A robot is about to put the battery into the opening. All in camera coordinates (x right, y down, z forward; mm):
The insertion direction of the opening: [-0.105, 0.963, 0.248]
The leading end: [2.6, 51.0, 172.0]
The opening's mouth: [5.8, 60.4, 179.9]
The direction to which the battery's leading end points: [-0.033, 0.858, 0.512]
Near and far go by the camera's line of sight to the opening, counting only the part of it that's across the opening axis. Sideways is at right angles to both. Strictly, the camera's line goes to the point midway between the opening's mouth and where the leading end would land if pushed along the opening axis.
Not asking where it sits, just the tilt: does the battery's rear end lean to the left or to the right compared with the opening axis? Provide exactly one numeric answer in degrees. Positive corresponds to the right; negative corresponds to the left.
-2
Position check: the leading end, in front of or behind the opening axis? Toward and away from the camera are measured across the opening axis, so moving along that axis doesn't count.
in front
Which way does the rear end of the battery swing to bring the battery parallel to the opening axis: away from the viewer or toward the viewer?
away
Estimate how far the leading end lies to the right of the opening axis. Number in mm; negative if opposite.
-4
